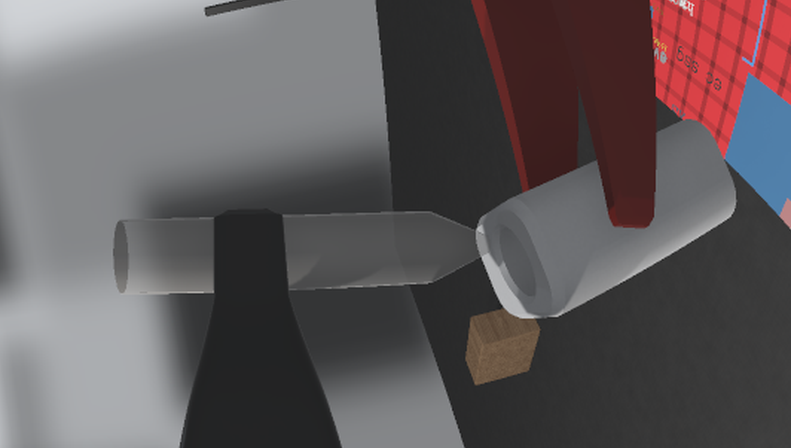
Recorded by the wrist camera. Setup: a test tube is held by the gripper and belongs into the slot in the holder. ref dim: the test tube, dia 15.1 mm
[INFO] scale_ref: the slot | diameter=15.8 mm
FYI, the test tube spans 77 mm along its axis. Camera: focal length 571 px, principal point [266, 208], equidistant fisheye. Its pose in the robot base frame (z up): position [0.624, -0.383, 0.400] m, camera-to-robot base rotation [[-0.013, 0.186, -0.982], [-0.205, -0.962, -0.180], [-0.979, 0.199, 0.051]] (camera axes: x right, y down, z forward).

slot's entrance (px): [513, 264]
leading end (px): [487, 244]
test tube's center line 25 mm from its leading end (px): [376, 249]
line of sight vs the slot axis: 68°
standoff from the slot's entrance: 2.7 mm
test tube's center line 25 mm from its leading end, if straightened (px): [382, 288]
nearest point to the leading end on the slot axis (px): [502, 269]
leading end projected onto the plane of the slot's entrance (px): [497, 239]
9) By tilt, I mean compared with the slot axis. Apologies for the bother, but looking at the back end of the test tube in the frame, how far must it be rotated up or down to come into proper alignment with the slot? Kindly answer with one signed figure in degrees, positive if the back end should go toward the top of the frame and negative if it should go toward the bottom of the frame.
-18°
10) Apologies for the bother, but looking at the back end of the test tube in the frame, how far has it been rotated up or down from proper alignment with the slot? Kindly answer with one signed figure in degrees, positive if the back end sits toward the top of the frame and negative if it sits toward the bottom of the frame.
+18°
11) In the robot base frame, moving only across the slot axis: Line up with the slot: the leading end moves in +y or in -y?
-y
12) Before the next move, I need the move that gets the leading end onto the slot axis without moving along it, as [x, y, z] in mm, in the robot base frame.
[5.2, -4.5, -1.2]
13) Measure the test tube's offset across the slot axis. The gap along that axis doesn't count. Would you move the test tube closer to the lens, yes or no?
Yes
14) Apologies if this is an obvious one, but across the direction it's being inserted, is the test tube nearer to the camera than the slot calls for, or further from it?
further
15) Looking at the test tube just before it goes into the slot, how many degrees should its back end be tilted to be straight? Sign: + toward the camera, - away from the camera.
-7°
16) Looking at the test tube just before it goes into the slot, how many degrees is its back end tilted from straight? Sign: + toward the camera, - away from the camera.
+7°
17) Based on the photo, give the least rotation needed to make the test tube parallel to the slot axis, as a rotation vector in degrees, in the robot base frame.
[19, 1, -2]
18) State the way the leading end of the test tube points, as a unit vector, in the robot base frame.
[-0.07, -0.19, -0.98]
